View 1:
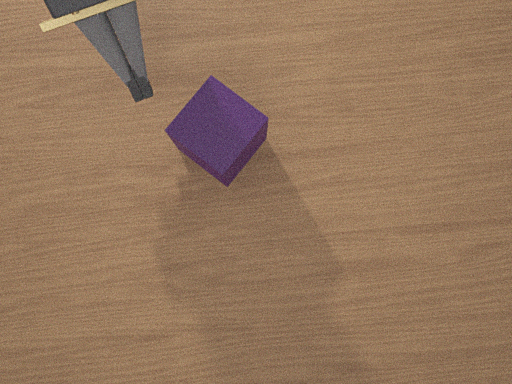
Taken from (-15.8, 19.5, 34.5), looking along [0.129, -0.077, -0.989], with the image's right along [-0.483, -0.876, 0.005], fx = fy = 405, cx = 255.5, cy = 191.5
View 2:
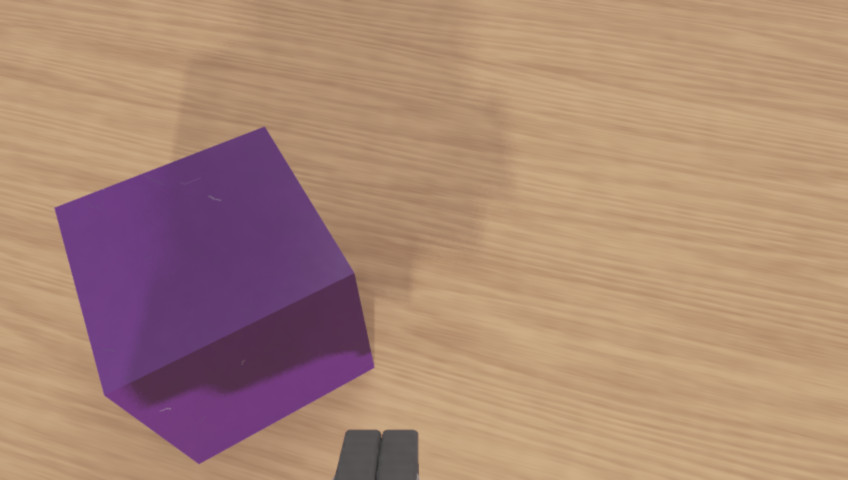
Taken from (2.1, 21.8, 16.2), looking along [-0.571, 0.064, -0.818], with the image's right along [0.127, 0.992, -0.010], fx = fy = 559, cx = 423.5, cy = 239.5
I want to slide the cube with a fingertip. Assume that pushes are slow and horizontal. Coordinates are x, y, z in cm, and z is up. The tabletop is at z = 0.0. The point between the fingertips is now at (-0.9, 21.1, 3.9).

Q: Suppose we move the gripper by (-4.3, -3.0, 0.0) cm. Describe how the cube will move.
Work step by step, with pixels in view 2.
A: The push goes from (382, 466) to (248, 304).
In view 2, it goes mostly up.
The center of mass is at (231, 296). Projected to the push's height, it's at (218, 274).
The push's line passes through the center of mass.
Pushing up, through the center of mass, slides it with almost no turn.
Answer: It slides along with almost no turn.
